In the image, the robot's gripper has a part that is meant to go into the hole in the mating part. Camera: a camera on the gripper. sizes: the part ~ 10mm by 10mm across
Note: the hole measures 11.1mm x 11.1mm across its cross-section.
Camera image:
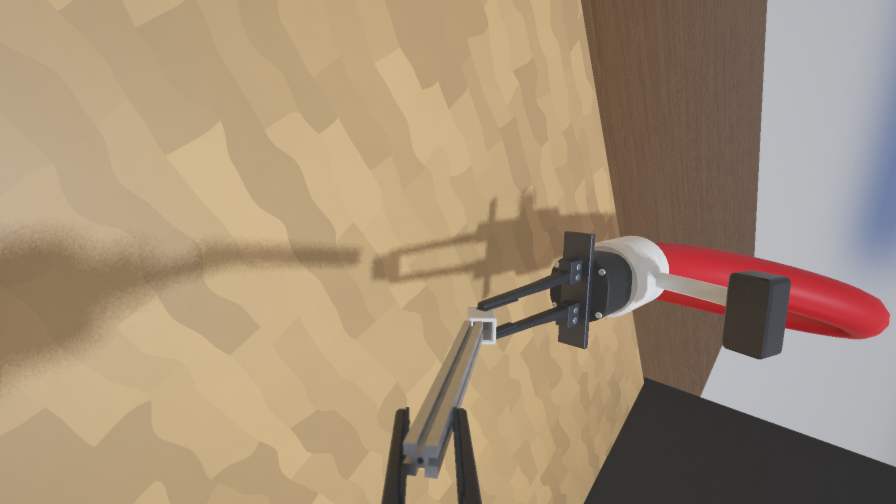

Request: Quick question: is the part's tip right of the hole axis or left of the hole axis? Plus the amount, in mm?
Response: Left, 4.5 mm
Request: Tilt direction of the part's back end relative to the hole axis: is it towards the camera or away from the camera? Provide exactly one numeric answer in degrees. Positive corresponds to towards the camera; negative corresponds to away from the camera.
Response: 4
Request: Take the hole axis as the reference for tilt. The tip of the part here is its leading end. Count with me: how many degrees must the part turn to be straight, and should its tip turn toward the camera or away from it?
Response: 4 degrees, toward the camera.
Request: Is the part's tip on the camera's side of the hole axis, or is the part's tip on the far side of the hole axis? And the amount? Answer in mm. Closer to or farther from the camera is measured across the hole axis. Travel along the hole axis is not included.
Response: Camera's side, 9.5 mm
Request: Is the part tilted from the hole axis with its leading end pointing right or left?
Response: Right
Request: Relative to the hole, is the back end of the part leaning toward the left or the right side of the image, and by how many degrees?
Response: Toward the left side, 10 degrees
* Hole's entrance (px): x=482, y=331
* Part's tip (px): x=473, y=329
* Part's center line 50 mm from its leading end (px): x=459, y=364
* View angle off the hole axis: 20°
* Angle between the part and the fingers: 17°
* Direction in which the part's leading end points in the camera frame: [0.20, -0.14, 0.97]
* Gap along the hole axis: 21.3 mm
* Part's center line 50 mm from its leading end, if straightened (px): x=481, y=367
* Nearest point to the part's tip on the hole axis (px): x=485, y=344
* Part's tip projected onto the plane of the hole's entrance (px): x=471, y=317
